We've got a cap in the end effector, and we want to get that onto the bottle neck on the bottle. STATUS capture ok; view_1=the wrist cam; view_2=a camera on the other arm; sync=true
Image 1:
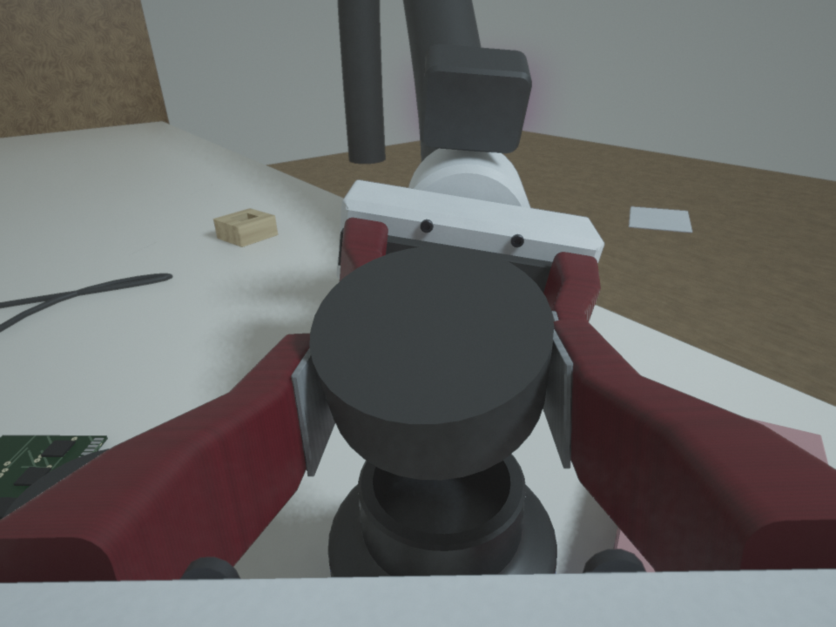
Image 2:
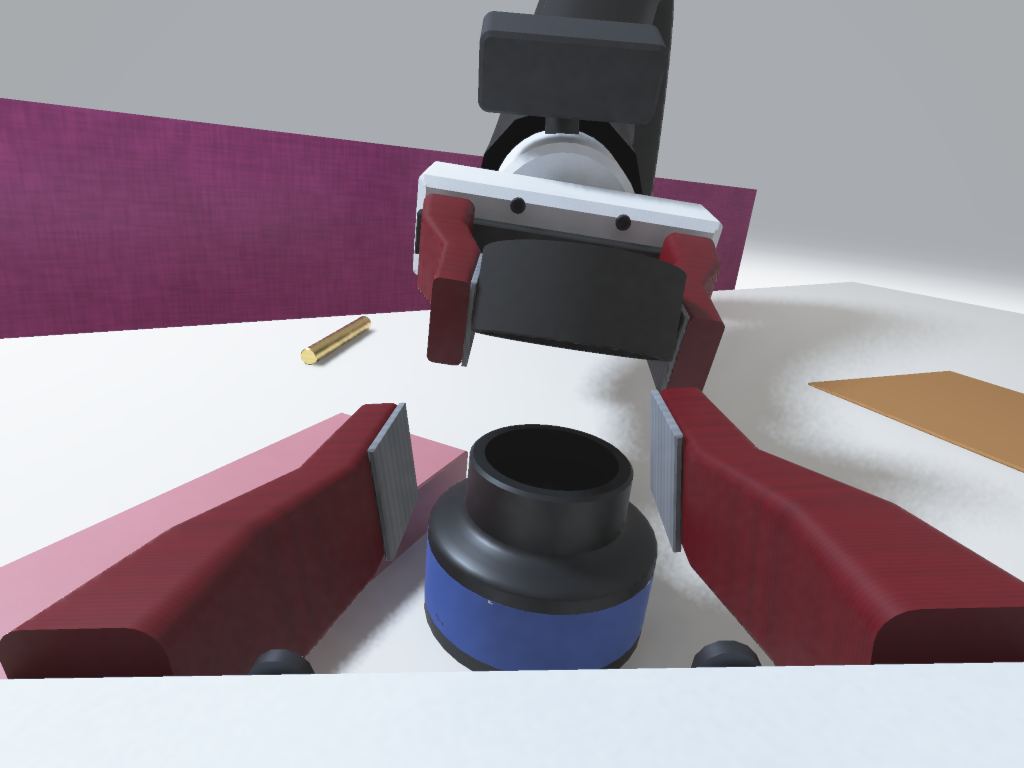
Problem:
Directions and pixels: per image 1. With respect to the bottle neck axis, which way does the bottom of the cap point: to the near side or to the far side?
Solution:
far side
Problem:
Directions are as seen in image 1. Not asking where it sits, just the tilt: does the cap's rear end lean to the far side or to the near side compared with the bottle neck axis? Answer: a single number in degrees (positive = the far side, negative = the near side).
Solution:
-17
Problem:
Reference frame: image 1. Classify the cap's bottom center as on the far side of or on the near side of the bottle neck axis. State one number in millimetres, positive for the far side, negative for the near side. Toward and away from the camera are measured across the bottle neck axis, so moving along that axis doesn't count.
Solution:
-0.3
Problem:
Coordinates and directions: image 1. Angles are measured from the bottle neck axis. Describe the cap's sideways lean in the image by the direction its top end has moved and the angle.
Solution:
Left, 3°
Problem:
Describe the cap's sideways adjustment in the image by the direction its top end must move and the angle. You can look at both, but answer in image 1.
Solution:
Right, 3°
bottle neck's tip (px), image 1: [441, 476]
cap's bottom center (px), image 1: [436, 381]
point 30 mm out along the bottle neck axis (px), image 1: [440, 372]
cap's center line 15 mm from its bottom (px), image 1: [431, 334]
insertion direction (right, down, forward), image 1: [0.02, 0.88, 0.47]
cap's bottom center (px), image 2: [570, 346]
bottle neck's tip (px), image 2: [551, 456]
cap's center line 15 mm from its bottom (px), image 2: [580, 281]
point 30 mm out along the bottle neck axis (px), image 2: [567, 337]
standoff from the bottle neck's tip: 27.9 mm
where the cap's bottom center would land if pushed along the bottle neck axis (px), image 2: [555, 456]
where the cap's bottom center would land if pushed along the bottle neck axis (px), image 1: [437, 477]
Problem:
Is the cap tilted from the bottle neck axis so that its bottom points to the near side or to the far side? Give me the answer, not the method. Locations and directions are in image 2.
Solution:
near side
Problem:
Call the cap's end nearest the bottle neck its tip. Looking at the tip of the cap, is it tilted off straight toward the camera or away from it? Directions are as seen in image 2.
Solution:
Toward
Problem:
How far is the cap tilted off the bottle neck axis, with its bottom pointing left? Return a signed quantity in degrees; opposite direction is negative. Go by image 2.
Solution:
1
